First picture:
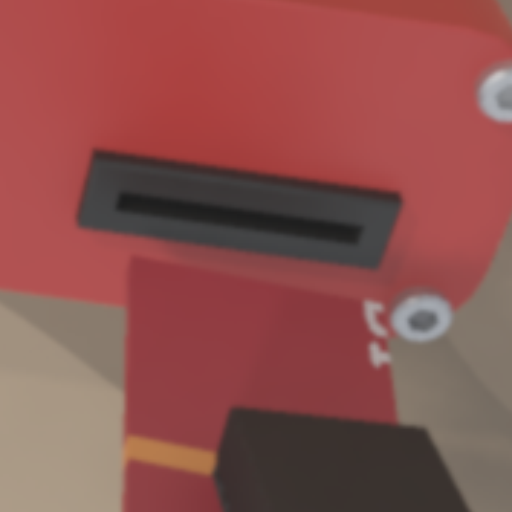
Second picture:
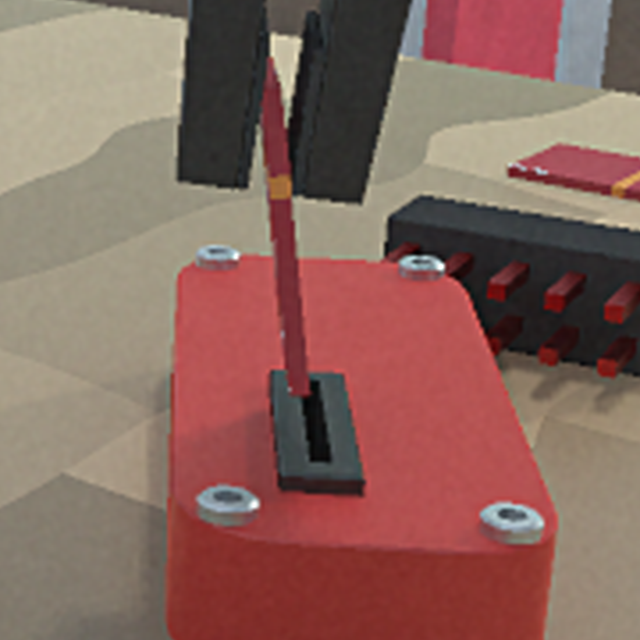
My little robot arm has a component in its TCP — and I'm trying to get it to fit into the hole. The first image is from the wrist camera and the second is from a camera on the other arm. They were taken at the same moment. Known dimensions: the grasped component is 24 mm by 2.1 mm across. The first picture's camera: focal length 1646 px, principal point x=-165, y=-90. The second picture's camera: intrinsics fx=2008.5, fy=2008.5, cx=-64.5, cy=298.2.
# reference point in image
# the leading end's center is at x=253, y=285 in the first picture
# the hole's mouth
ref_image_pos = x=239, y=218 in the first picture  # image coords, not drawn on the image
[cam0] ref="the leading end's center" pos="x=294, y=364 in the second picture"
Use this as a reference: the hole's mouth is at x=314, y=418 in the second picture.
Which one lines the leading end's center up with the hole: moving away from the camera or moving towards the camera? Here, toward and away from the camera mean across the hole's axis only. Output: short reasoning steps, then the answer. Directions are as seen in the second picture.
The second picture: leading end at x=294, y=364, hole at x=314, y=418
The first picture: leading end at x=253, y=285, hole at x=239, y=218
Let g be the gap along the axis, d the offset away from the second picture's camera, and s the offset to the right in the second picture
s ≈ -2.6 mm
In the second picture it looks 5.6 mm out along the axis: 0.93 g + 0.37 d = 5.6
In the first picture it looks -0.3 mm across the axis (right is positive): -0.87 d + 0.5 s = -0.3
Solving: g = 6.5 mm, d = -1.1 mm
=> Away
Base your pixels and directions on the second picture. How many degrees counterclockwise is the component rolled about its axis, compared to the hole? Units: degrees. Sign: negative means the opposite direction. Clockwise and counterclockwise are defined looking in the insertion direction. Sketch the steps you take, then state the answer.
Across its leading end, its midline runs from x=284, y=365 to x=304, y=363
Matched to the hole, that would run from x=284, y=365 to x=304, y=363
So it's rolled about 0°
=> 0
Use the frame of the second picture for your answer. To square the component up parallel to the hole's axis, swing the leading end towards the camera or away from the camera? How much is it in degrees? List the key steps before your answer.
If it were straight, the component would be seen about 70° from end-on
It's seen about 74° from end-on
Its tail end leans 74 - 70 = 4° away from the camera, so its leading end points towards the camera
=> 4 deg away
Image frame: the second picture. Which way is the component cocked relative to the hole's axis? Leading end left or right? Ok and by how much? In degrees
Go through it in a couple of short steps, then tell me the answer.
Leading end at x=294, y=364
30 mm back along its center line: x=268, y=90
If it were straight, that would be at x=315, y=92
The difference has a component of 47.3 px left
At about 9.75 px/mm, that's 47.3 / 9.75 = 4.9 mm
Its tail end leans asin(4.9 / 30) = 9° that way, so its leading end points right
=> 9 deg right
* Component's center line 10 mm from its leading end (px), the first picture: x=258, y=369
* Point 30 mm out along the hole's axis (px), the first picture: x=298, y=449
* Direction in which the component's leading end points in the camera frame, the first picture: [0.15, -0.59, 0.80]
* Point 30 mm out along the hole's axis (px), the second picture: x=336, y=152
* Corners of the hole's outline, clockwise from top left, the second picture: x=297, y=378, x=319, y=379, x=333, y=463, x=309, y=462
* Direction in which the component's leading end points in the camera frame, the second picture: [0.13, 0.97, 0.22]
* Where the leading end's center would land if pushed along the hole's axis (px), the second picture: x=290, y=420
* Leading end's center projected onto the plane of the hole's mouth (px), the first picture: x=241, y=241
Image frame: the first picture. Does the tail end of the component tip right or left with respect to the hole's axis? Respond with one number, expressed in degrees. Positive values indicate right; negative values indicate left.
-8
